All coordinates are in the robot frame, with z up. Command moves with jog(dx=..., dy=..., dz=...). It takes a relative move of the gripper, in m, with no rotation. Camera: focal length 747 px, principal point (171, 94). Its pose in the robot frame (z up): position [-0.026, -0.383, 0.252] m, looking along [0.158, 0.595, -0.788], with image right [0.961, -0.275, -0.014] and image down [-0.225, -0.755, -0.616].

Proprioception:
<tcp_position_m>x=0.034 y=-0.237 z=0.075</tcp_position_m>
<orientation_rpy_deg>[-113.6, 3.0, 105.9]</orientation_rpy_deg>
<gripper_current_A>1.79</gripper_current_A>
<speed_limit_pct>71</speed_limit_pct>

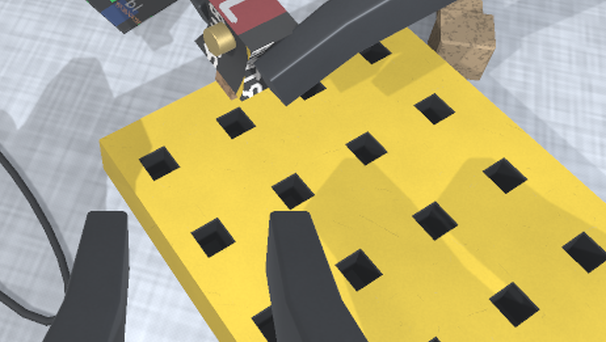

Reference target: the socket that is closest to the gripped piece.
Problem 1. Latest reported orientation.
[-113.6, 3.0, 105.9]
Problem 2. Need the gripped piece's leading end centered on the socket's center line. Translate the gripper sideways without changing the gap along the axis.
jog(dx=0.003, dy=0.004, dz=0.000)
